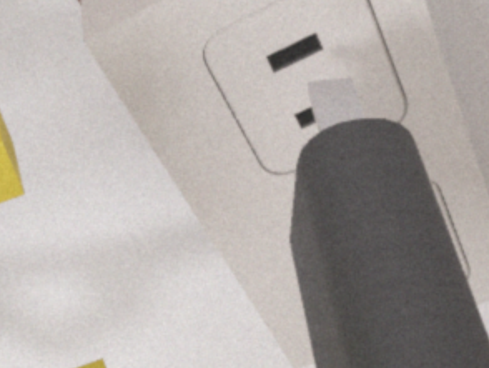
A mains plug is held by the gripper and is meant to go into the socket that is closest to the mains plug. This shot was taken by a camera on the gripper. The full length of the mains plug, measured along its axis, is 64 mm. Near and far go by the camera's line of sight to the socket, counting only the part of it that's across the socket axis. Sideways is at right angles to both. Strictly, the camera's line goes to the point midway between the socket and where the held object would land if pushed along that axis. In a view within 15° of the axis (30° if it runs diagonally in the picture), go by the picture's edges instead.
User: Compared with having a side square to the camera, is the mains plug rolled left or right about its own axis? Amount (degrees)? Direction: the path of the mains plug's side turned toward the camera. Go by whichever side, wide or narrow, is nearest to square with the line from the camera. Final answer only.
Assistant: 16.3° right

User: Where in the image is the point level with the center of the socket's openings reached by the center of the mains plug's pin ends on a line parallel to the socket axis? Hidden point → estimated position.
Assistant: (310, 81)

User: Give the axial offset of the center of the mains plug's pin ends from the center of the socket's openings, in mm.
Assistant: 9.5

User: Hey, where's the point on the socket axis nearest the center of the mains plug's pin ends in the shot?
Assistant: (322, 115)

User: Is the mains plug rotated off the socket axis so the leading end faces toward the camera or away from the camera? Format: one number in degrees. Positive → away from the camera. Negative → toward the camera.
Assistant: -5.5

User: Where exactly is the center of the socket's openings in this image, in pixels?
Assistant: (308, 82)

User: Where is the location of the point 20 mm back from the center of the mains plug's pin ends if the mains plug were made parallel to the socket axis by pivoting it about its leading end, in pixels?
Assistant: (361, 196)

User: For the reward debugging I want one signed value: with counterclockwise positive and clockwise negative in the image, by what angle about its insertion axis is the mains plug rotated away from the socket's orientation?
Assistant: -22.7°

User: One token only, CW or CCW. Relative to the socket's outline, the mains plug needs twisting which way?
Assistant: CCW

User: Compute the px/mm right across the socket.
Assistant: 6.5

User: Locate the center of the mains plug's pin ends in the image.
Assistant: (324, 114)

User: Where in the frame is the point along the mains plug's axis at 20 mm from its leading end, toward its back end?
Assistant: (352, 210)

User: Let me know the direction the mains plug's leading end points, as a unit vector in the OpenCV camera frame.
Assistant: [0.01, -0.75, 0.66]

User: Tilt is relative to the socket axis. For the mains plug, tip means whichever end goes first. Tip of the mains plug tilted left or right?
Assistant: Right

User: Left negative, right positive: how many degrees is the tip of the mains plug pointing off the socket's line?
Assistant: 5.2°
